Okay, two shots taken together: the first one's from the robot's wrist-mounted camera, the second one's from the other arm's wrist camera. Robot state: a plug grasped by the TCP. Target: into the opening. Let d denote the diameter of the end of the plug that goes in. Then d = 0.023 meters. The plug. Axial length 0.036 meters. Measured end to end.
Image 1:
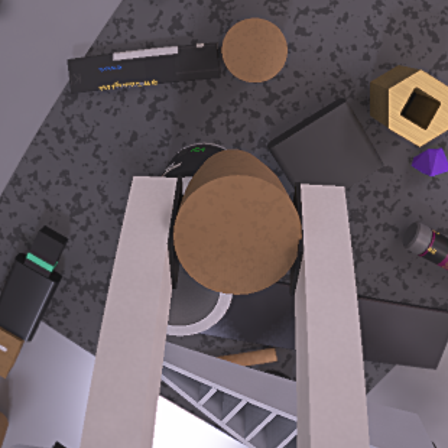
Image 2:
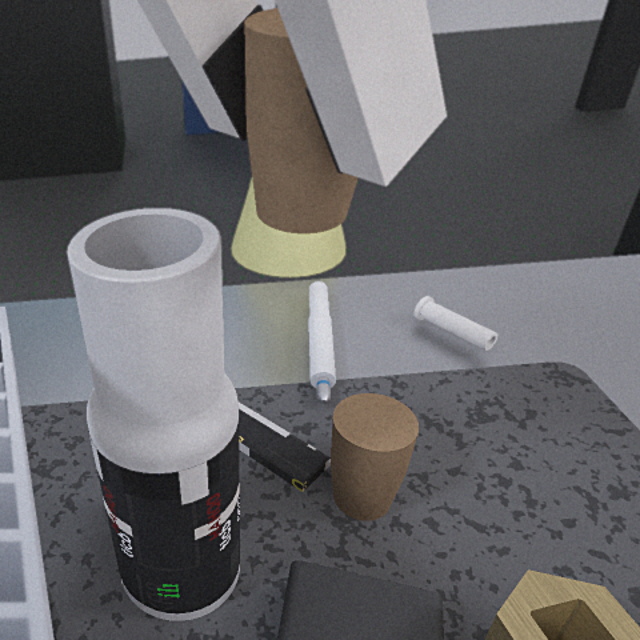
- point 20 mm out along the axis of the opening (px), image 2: [132, 140]
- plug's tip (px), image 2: [301, 211]

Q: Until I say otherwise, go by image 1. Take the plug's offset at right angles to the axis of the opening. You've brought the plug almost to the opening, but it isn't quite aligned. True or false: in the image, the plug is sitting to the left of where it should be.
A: False

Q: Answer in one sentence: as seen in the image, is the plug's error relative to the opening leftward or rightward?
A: Its error is rightward.
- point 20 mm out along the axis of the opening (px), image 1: [166, 324]
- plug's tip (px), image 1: [232, 184]

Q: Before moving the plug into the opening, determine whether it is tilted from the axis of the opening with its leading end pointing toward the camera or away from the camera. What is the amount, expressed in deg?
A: toward, 0.5°

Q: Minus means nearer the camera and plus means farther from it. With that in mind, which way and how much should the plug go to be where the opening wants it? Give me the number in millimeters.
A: +31.5 mm
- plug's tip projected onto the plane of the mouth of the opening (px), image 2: [300, 215]

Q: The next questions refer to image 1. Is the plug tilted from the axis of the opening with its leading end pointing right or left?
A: left
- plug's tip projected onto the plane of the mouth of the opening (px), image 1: [232, 183]
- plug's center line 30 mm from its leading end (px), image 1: [236, 227]
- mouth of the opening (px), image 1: [176, 287]
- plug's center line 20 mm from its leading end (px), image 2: [309, 113]
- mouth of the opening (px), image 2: [143, 240]
